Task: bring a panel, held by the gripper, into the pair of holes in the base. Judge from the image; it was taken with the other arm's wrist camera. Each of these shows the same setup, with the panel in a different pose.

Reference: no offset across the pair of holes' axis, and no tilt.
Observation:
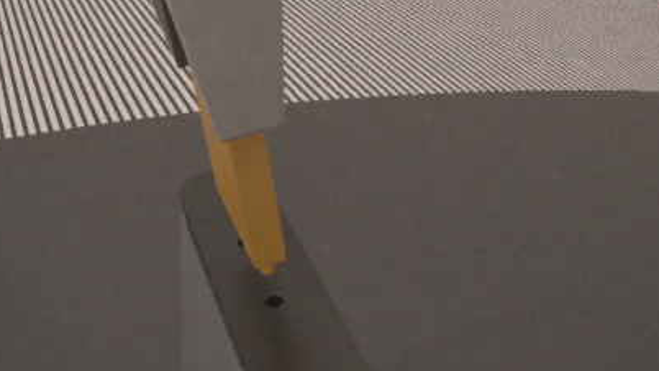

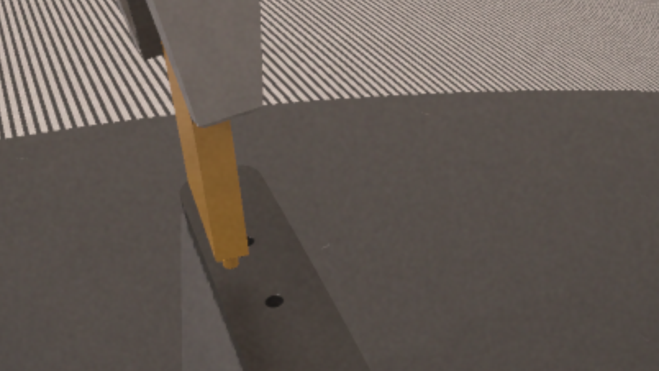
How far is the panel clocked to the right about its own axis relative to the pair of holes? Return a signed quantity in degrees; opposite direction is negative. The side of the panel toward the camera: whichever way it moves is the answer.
-2

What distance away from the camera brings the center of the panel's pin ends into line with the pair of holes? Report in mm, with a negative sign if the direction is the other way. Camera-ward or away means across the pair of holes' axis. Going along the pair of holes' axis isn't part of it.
1.0

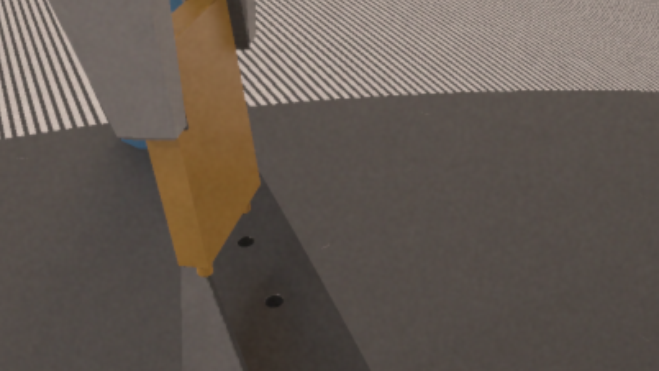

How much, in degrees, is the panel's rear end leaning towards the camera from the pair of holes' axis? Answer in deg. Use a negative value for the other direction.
-2

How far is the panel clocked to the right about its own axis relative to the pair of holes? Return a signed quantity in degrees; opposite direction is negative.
-35

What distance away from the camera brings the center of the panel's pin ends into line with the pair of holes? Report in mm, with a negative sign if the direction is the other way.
0.9

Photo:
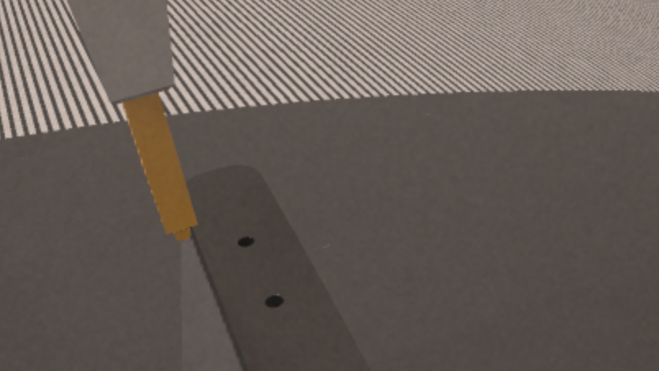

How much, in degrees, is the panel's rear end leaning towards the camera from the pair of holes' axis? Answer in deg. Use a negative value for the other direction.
0

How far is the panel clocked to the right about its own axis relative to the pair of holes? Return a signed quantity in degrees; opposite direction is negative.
0

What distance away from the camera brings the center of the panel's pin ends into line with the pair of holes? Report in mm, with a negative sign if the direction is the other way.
-10.8

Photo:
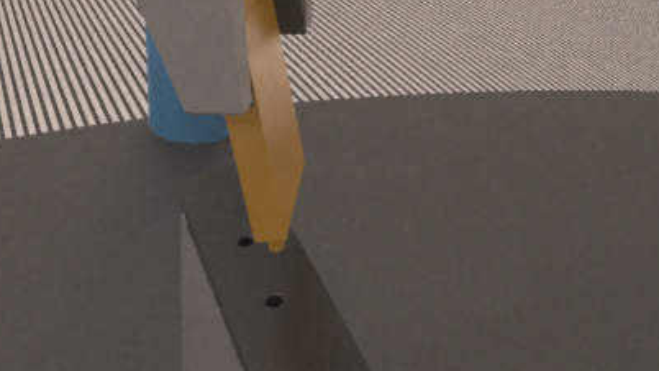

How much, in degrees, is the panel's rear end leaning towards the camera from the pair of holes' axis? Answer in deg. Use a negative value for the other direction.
-2

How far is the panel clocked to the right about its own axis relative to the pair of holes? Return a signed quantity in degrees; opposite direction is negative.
-25

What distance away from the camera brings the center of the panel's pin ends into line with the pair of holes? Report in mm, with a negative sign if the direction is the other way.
-8.0

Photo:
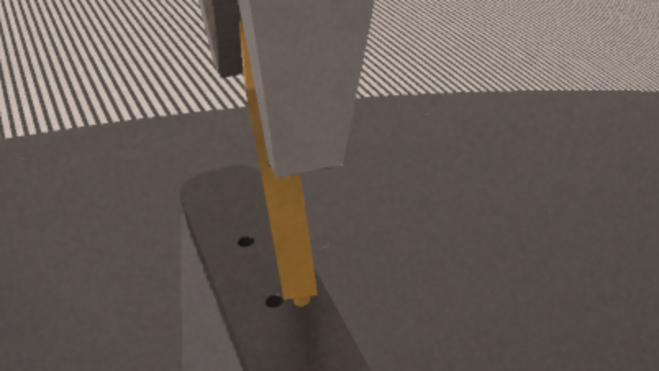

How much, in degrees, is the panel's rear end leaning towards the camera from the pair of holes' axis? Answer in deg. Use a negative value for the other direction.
0

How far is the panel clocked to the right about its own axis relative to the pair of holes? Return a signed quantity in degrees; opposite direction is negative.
-13

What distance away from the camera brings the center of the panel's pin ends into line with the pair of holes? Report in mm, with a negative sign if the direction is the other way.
9.9

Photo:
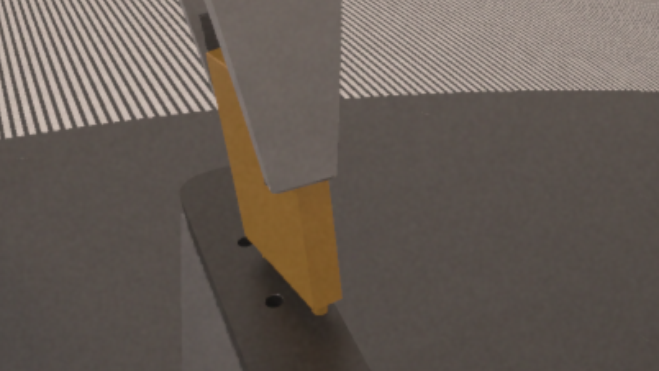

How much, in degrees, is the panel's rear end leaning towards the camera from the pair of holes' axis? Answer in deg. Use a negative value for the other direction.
0

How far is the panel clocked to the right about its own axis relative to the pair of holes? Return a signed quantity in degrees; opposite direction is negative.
11

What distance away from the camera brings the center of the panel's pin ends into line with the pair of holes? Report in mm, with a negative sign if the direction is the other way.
8.6

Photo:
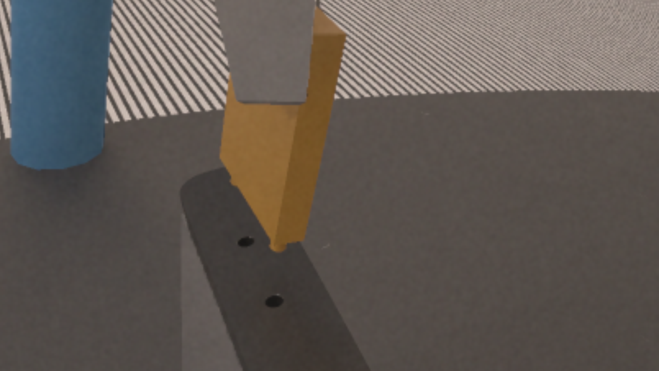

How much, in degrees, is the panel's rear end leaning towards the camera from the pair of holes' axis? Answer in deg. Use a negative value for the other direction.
4

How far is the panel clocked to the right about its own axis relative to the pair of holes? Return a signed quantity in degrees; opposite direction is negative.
6

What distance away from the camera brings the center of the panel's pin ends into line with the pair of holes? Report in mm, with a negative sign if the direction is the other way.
-2.6
